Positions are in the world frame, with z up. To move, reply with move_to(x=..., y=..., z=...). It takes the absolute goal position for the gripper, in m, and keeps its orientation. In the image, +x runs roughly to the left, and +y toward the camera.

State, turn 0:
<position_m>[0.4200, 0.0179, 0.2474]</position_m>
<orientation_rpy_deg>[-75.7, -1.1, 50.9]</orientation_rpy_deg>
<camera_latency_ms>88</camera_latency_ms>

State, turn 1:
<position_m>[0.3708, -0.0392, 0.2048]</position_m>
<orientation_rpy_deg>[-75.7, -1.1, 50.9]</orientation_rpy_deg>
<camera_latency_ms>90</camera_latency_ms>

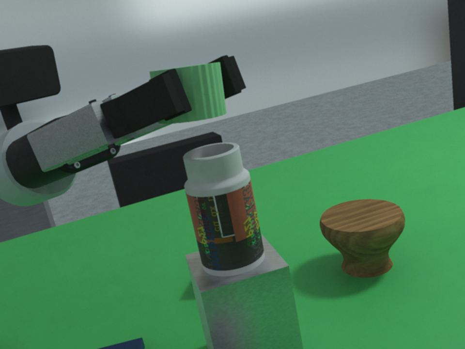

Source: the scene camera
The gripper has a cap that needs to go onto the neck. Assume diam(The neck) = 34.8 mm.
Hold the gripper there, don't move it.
move_to(x=0.3708, y=-0.0392, z=0.2048)
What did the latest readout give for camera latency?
90 ms
